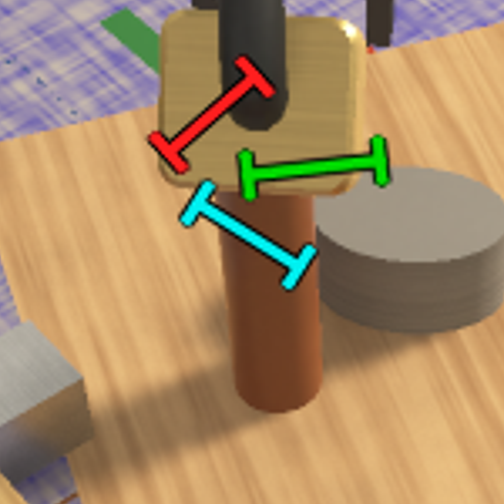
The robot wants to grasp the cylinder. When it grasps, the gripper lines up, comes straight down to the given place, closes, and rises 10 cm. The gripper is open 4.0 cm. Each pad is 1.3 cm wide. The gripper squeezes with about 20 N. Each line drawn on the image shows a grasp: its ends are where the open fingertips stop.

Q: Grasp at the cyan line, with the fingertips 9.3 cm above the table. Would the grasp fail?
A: Yes
